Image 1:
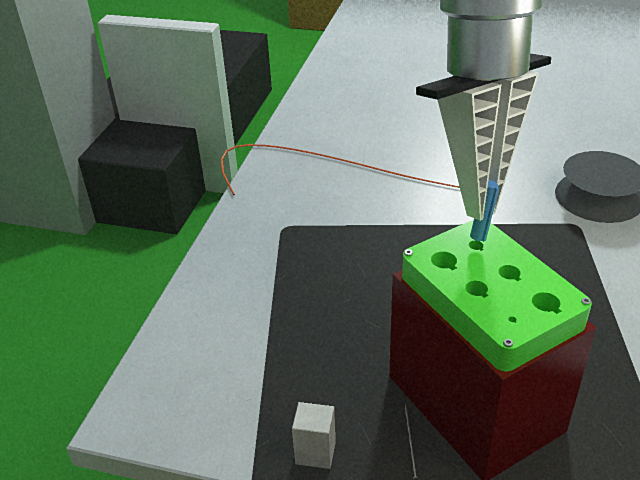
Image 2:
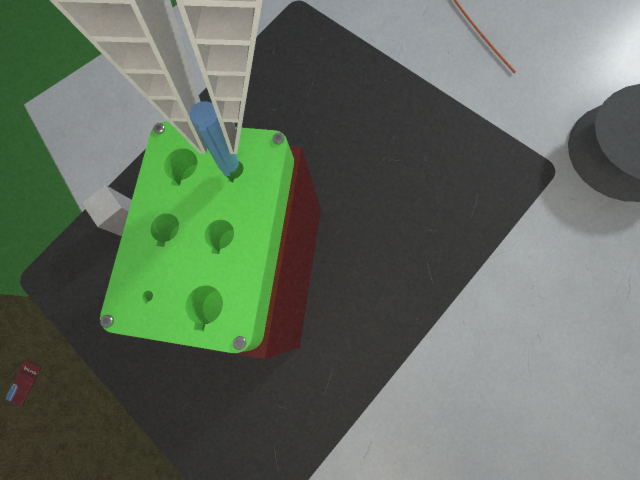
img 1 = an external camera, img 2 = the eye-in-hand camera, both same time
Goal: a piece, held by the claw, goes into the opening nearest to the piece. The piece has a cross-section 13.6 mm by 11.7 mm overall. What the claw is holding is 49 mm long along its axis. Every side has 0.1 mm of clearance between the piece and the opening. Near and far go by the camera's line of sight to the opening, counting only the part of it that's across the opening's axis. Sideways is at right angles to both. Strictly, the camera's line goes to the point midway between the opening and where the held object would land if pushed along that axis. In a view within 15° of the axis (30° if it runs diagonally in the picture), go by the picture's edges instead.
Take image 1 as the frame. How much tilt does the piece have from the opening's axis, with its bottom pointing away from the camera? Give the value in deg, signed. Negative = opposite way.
-5.9
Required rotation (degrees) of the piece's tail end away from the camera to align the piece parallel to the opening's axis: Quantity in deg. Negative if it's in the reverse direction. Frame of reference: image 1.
-5.9
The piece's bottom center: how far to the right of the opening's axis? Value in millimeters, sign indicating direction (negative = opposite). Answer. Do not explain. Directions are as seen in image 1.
0.1
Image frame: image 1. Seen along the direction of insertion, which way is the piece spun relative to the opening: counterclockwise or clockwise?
It's spun counterclockwise.
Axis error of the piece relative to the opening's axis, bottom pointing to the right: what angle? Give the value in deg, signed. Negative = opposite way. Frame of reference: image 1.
-5.5
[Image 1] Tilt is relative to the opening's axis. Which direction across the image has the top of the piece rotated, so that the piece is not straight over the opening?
Right
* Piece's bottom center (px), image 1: [477, 236]
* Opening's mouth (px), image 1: [476, 245]
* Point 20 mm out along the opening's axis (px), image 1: [478, 225]
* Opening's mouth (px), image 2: [233, 169]
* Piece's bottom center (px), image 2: [228, 162]
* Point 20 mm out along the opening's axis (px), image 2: [220, 153]
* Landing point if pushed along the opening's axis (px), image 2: [233, 169]
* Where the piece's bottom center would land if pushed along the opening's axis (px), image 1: [476, 245]
